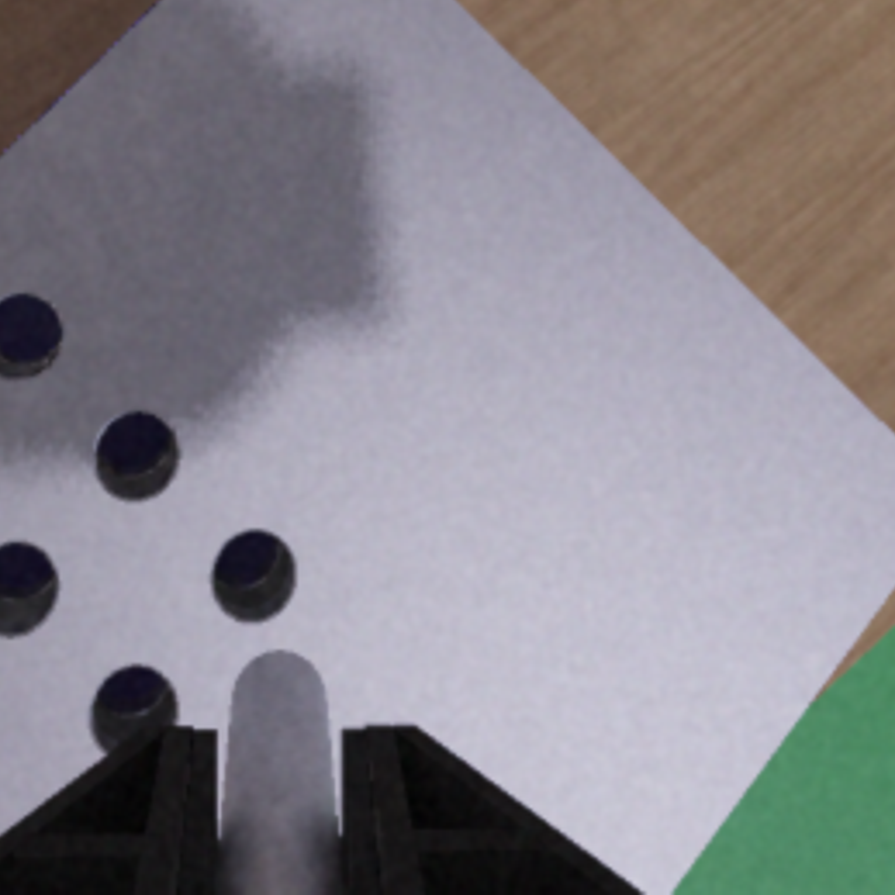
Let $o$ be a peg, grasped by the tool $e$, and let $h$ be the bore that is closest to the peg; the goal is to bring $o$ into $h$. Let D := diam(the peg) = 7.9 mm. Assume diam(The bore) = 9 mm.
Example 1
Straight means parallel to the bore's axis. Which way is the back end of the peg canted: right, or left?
It's canted left.

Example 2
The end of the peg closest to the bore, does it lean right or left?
It leans right.

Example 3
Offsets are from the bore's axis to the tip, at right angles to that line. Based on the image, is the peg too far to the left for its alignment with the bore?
Yes

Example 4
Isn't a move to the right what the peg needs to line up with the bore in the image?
Yes

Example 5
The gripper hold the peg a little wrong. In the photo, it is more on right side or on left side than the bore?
Left side
